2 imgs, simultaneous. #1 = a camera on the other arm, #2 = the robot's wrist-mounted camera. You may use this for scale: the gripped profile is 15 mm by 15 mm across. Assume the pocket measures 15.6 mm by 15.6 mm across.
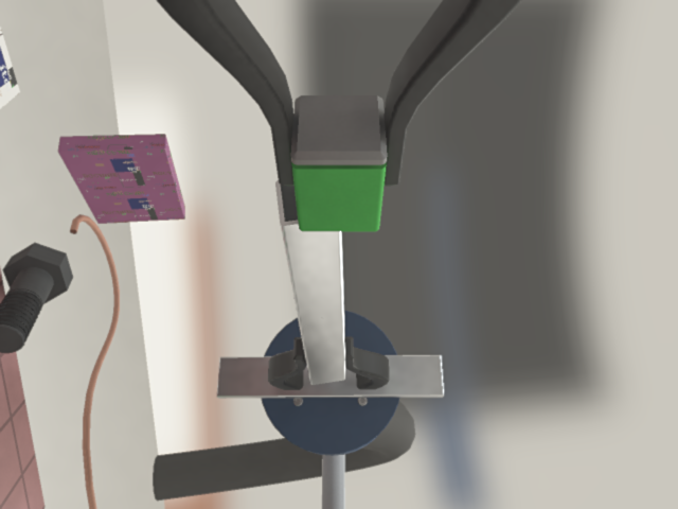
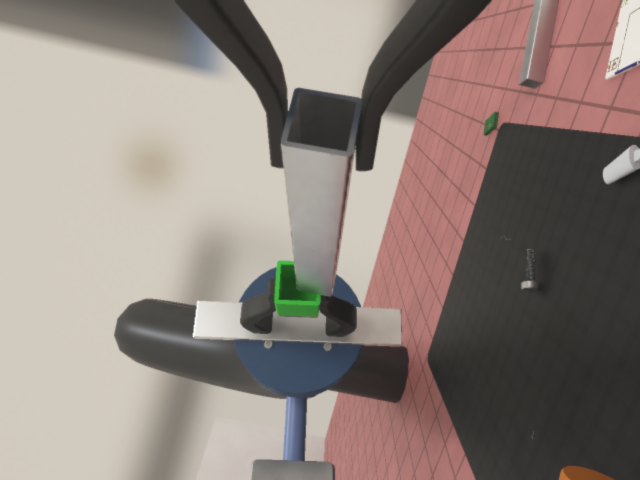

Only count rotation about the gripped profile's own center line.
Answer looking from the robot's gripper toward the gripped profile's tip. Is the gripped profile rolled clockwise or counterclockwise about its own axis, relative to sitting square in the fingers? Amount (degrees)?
clockwise, 9 degrees

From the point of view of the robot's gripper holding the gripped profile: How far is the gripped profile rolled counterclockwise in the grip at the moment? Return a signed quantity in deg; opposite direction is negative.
-9
